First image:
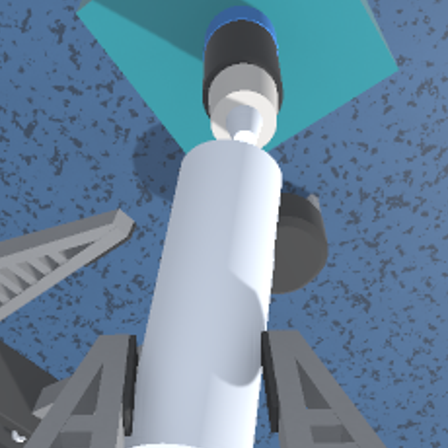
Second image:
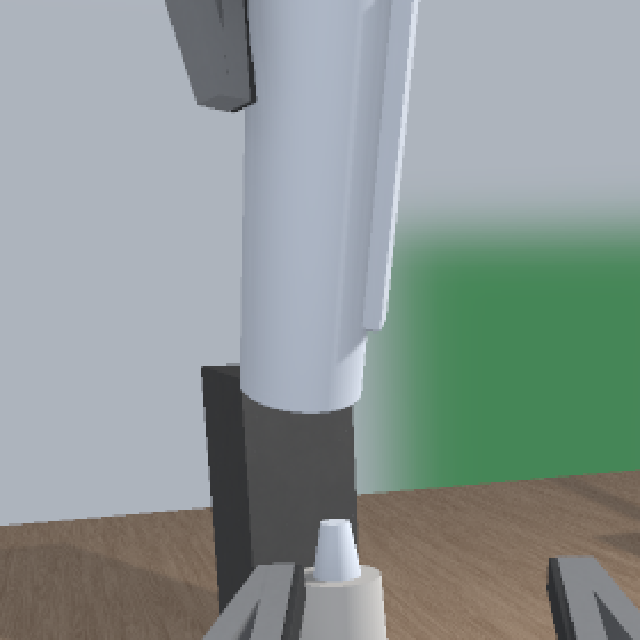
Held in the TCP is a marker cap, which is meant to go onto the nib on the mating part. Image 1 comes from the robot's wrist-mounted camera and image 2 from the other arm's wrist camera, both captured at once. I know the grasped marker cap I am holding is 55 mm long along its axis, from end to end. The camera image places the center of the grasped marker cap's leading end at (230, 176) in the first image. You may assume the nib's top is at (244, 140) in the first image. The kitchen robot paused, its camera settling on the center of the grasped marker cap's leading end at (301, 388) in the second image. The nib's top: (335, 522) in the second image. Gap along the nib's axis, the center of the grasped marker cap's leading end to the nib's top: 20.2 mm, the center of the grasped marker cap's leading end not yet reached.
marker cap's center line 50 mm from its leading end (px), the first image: (188, 437)
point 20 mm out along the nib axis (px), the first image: (247, 191)
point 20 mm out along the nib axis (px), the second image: (329, 389)
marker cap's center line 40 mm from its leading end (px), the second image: (317, 89)
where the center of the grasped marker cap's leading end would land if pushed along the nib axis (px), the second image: (307, 522)
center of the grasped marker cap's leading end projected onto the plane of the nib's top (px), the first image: (230, 126)
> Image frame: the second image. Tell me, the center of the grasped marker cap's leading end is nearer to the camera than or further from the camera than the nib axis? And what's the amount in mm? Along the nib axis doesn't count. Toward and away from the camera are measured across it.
further, 0.5 mm
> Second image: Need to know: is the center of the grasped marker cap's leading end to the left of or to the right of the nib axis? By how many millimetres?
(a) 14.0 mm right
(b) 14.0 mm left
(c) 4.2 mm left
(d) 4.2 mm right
c
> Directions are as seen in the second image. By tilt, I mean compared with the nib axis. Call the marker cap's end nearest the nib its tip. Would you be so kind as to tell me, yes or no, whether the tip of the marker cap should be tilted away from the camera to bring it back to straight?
No
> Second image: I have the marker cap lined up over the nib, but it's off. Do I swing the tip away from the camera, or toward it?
Toward the camera.
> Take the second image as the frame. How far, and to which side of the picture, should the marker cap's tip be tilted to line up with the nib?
6° to the right
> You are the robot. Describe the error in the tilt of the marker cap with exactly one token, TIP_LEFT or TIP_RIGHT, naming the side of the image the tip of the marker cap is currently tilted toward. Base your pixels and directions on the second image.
TIP_LEFT
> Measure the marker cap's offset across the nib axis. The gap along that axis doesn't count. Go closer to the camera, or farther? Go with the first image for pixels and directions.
Farther.
